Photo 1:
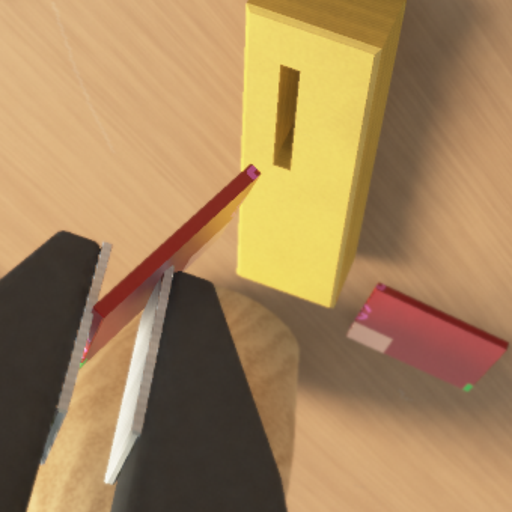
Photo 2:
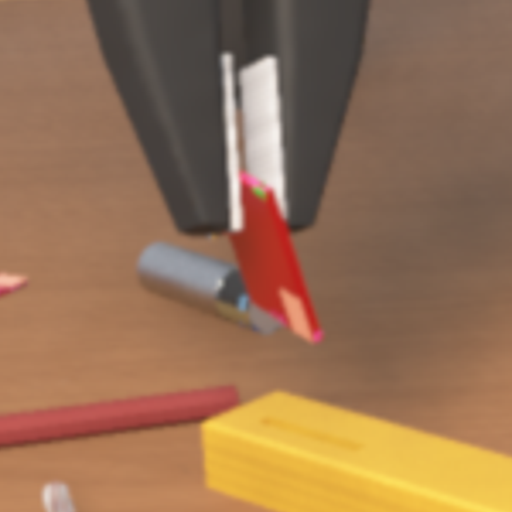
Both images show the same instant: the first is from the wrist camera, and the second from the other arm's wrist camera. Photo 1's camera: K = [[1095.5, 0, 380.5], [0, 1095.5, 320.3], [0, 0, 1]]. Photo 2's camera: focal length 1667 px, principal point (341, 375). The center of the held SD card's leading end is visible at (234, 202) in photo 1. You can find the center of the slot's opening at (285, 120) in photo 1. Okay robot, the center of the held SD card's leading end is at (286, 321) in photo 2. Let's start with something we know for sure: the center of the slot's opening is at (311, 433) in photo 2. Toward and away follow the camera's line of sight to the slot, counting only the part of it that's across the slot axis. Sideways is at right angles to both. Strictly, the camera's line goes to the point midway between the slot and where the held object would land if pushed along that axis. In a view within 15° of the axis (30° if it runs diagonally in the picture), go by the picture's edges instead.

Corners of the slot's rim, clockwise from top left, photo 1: (280, 64), (300, 71), (290, 170), (272, 164)
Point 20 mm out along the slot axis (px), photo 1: (240, 210)
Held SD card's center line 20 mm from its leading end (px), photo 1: (144, 285)
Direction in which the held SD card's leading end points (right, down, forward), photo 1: [0.58, -0.65, 0.49]
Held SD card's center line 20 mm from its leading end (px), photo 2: (255, 230)
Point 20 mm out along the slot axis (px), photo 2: (305, 334)
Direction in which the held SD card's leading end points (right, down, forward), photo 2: [0.26, 0.81, 0.53]
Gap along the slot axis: 21.9 mm
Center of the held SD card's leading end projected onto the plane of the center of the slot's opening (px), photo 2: (293, 428)
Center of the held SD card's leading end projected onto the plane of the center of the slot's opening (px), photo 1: (286, 102)
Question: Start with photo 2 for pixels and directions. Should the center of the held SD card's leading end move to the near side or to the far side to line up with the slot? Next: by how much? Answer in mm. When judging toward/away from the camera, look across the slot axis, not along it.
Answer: 3.0 mm to the near side
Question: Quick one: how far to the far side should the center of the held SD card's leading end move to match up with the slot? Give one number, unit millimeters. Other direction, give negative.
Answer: -3.0
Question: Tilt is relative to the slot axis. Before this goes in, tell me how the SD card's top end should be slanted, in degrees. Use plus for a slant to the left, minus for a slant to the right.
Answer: -13.2°
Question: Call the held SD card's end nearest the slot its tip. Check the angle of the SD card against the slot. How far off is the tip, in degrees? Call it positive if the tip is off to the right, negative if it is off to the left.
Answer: +13.2°
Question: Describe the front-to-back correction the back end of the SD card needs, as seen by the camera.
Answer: Leaning away from the camera
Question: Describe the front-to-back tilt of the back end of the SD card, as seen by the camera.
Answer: Leaning toward the camera
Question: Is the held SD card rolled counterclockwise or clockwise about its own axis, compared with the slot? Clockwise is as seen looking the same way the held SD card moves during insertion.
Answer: Clockwise
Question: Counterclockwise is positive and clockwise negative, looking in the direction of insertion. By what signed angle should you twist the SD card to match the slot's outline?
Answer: +17.9°
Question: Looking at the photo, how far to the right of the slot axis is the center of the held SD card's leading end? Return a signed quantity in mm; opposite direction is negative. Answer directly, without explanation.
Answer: -3.3
